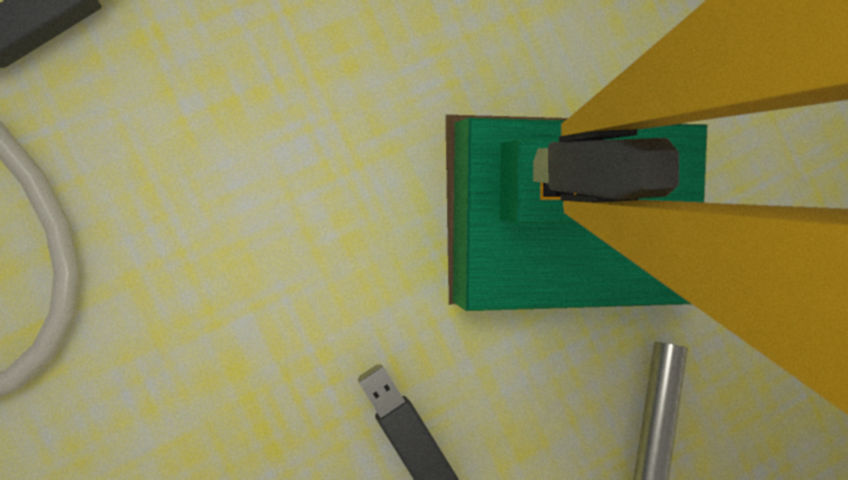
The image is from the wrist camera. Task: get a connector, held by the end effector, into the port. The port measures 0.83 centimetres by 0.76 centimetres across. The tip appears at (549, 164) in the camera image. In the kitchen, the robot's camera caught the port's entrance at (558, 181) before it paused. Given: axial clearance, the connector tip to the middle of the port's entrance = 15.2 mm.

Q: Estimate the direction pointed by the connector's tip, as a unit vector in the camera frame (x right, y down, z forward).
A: [-0.19, -0.13, 0.97]
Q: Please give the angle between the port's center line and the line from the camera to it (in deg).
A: 23°
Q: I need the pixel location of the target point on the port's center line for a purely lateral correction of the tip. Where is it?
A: (584, 181)
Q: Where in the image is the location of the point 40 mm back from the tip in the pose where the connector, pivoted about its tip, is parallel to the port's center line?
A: (639, 158)
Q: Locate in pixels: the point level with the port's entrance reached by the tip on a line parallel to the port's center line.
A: (526, 165)
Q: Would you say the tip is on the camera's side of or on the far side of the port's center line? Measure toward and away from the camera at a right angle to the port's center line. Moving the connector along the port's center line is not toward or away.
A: Camera's side
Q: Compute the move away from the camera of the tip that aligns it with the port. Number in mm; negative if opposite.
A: 8.4
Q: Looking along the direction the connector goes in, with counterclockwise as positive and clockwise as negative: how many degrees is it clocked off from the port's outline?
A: 3°
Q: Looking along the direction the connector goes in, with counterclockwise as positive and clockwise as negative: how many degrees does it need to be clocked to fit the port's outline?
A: -3°
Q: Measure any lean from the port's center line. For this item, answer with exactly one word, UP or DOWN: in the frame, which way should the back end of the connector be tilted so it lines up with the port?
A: UP
